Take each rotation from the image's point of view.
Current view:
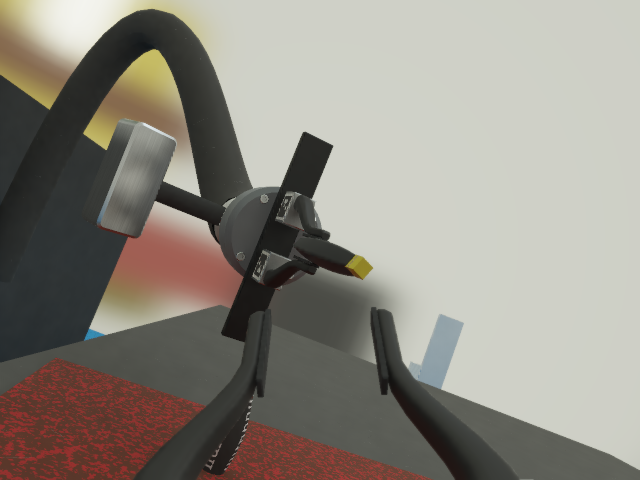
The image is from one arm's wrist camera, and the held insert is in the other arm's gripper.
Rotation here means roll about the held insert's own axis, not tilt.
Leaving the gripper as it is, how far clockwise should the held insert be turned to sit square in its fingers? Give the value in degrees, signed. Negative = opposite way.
-22
